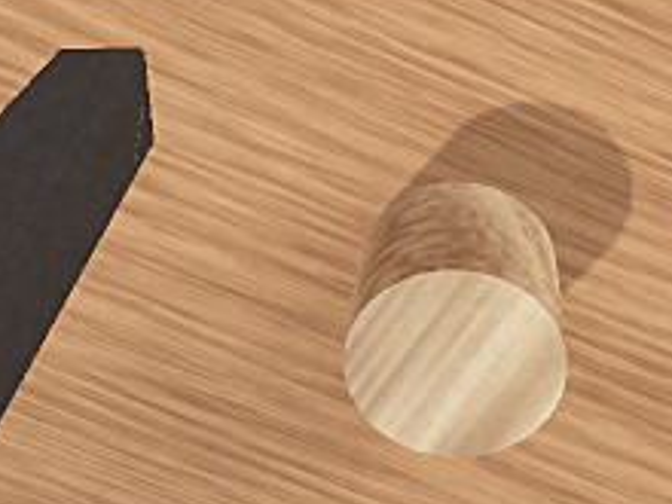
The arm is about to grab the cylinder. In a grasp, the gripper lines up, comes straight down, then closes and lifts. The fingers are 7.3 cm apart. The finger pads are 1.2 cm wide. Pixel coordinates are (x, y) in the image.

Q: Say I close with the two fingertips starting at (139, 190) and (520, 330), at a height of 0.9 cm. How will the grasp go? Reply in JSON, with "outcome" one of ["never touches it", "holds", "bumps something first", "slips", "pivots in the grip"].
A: {"outcome": "bumps something first"}
